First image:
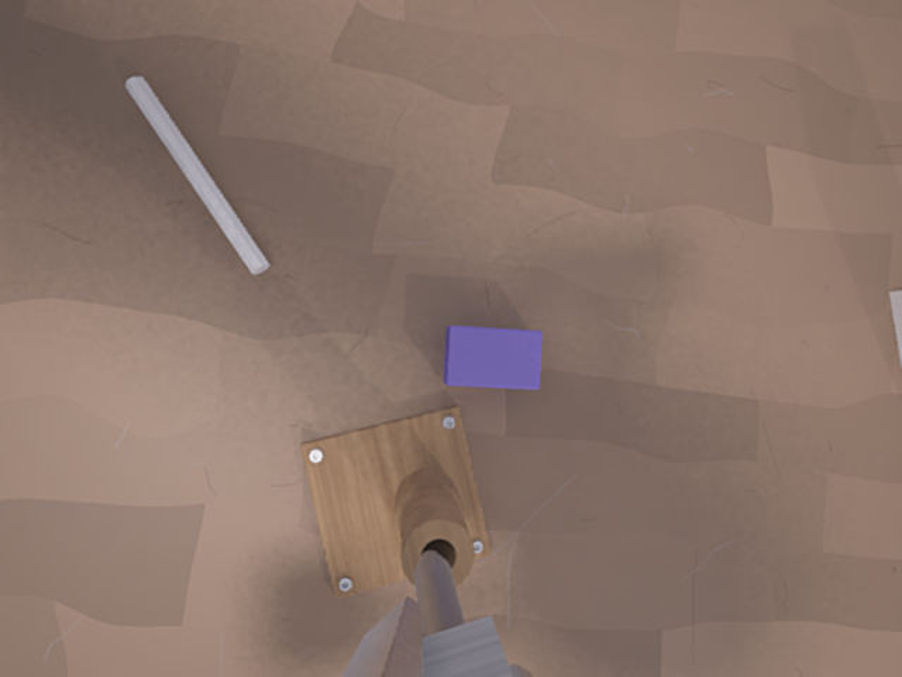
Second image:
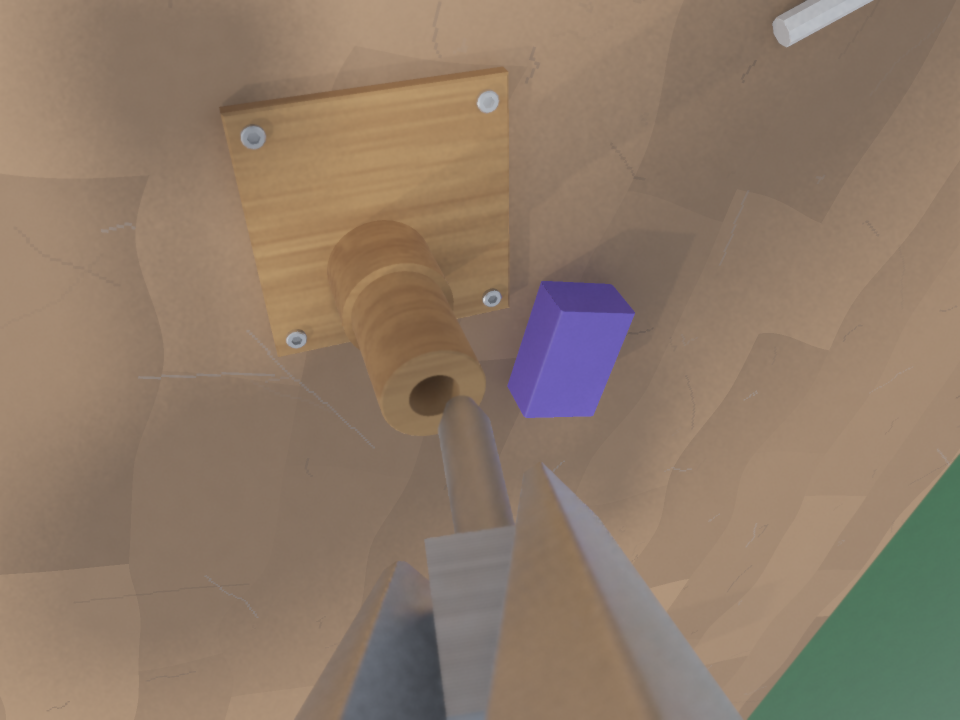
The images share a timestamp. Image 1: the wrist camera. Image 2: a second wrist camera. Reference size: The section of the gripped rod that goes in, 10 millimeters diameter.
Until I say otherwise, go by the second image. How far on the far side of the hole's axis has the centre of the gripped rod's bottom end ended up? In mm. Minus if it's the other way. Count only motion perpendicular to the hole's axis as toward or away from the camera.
-1.7

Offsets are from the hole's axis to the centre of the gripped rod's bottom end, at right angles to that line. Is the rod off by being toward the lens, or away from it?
Toward the lens, 1.7 mm.

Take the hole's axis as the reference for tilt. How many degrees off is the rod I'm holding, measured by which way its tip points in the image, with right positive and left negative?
9°

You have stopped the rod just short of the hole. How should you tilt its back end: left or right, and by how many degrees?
Right, 9°

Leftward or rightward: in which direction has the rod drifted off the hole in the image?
Rightward

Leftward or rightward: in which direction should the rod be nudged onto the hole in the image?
Leftward
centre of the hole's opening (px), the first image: (438, 556)
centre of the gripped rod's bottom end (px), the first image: (429, 559)
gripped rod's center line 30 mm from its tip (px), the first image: (446, 642)
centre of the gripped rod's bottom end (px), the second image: (460, 406)
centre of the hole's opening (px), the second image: (434, 396)
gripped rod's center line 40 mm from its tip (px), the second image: (495, 579)
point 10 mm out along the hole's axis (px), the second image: (448, 428)
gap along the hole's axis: 7.4 mm
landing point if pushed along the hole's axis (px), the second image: (449, 382)
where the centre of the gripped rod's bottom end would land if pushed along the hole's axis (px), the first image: (427, 548)

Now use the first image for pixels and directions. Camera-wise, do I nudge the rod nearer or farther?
farther
